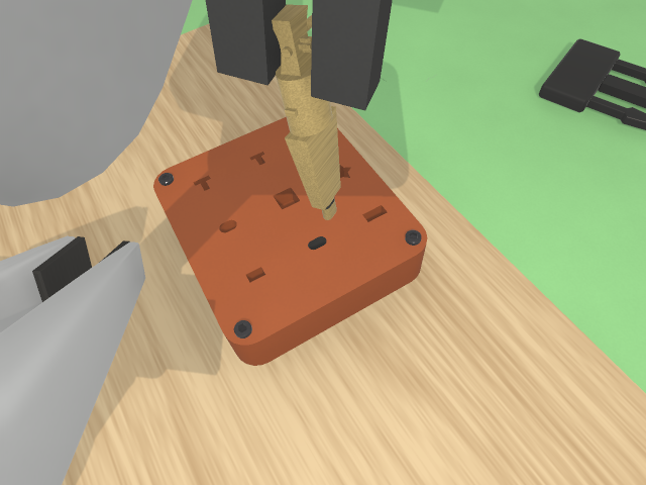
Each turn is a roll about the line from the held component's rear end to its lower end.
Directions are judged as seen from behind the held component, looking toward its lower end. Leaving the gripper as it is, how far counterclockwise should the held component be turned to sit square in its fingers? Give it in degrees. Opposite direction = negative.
8.1
